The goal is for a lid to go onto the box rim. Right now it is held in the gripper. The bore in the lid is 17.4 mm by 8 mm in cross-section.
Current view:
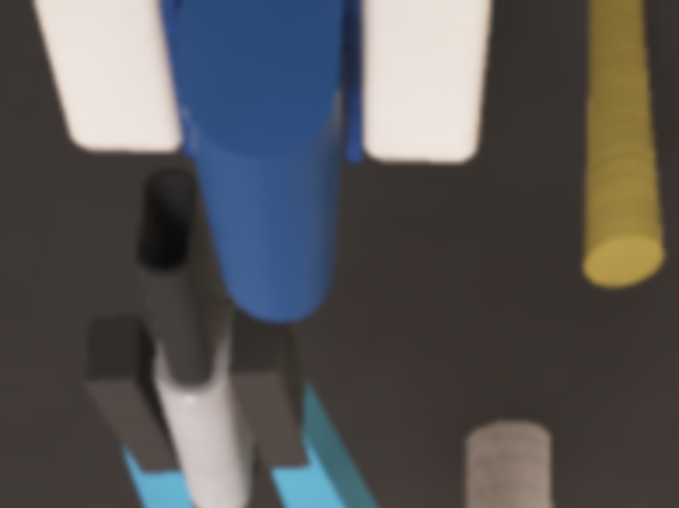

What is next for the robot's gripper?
Swing the lid's tail end 20° away from the viewer, pivoting on its leading end. Shift the lid 13 mm to the left and 15 mm away from the viewer. Then guide it straight on.
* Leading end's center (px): (280, 218)
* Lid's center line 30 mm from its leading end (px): (264, 37)
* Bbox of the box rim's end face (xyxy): [136, 168, 197, 275]

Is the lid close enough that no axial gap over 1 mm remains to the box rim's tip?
No
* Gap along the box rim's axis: 13 mm
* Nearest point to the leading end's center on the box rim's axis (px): (145, 124)
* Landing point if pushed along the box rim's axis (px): (288, 307)
